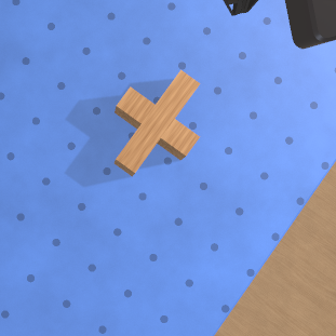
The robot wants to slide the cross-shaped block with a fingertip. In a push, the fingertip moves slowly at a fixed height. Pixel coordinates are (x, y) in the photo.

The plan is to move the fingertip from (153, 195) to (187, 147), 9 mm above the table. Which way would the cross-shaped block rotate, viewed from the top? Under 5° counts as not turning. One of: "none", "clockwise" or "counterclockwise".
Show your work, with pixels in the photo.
In the photo, it goes mostly up.
The center of mass is at (156, 124).
The push's line passes right of the center of mass.
Pushing up, right of the center of mass, turns it counterclockwise.
Answer: counterclockwise
